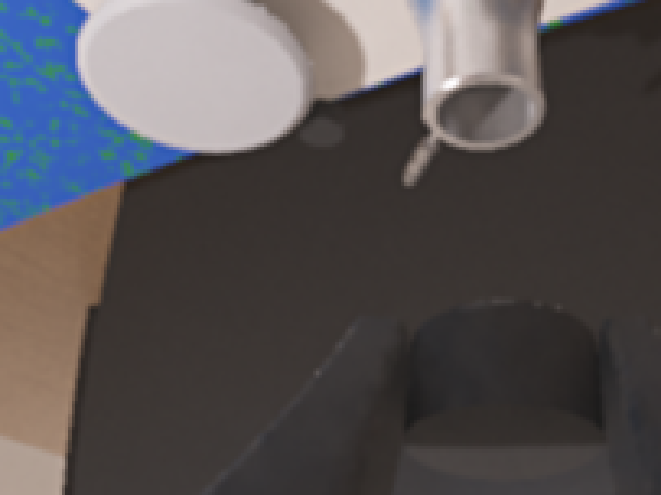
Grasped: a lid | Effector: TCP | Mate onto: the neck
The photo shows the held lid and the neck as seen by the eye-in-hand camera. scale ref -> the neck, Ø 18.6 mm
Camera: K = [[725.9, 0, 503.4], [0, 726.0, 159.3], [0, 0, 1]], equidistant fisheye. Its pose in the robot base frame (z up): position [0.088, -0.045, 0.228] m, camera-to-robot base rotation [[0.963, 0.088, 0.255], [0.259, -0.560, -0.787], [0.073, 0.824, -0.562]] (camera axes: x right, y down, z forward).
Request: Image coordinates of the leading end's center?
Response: (503, 350)
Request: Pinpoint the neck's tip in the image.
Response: (485, 114)
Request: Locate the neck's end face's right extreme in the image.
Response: (545, 110)
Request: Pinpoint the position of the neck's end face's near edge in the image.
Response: (482, 75)
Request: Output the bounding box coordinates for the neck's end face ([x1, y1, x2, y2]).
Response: [424, 75, 545, 149]
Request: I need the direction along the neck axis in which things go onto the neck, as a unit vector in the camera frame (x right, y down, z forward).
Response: [-0.07, -0.82, 0.56]
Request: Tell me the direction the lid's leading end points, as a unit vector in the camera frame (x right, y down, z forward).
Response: [0.00, -0.71, 0.71]
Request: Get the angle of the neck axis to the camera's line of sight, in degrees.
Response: 52
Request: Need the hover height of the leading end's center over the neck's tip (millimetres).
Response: 38.5
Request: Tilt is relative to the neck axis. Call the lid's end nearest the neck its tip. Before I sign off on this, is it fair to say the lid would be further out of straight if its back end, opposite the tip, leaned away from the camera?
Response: No
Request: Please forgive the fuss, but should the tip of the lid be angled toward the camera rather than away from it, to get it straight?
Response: Yes
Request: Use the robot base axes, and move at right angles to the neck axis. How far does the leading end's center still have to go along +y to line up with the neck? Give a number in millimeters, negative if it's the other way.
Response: -2.1
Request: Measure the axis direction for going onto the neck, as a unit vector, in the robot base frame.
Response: [0.00, 0.00, -1.00]
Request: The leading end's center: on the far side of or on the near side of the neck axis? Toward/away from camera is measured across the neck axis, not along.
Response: near side
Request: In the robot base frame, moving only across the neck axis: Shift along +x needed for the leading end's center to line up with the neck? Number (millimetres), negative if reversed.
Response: 0.5
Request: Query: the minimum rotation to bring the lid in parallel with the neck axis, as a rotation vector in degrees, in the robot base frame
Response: [9, 7, 0]
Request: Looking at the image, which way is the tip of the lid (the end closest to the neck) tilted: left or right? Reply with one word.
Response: right
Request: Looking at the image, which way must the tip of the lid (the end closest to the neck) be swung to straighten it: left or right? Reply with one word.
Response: left
